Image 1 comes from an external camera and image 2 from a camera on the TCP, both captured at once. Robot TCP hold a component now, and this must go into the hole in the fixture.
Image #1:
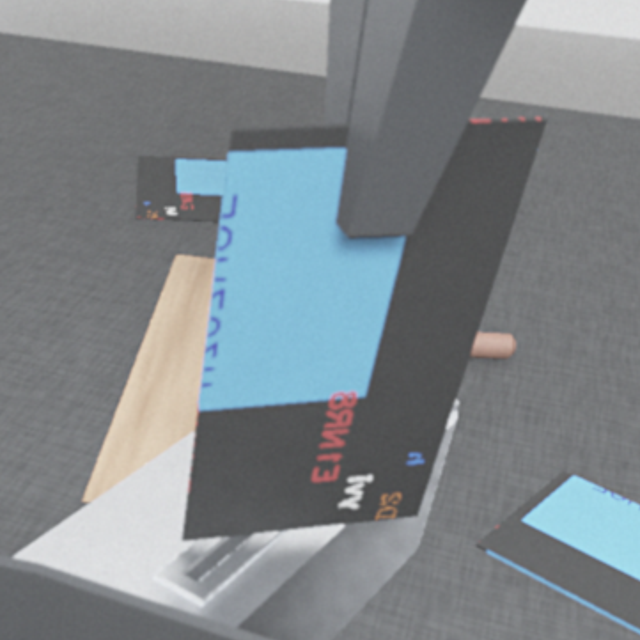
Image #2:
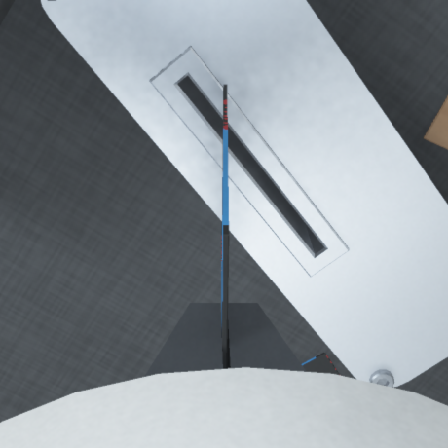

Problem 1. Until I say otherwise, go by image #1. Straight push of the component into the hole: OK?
Not yet. Tilt the component's rear end 2 deg farther from the camera, pivoting on its tip. Turn it 39 deg counterclockwise, as seen from its rear end. Move the component 8 mm left and 4 mm farther from the camera. Then guide it straight in.
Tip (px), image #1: [301, 528]
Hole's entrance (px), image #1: [265, 513]
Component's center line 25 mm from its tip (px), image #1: [323, 434]
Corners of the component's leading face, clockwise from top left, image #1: [187, 539], [410, 515], [411, 517], [188, 542]
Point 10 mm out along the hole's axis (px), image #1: [271, 477]
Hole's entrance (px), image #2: [255, 170]
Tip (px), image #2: [223, 194]
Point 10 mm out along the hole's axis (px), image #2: [258, 185]
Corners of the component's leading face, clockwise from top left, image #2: [223, 90], [227, 90], [224, 286], [221, 286]
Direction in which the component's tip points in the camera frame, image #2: [0.02, -0.52, 0.85]
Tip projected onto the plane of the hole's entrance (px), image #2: [223, 192]
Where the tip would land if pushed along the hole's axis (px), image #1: [300, 532]

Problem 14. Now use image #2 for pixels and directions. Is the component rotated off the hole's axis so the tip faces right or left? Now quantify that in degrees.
2 deg right

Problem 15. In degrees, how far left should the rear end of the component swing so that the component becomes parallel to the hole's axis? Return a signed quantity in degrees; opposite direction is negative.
-2
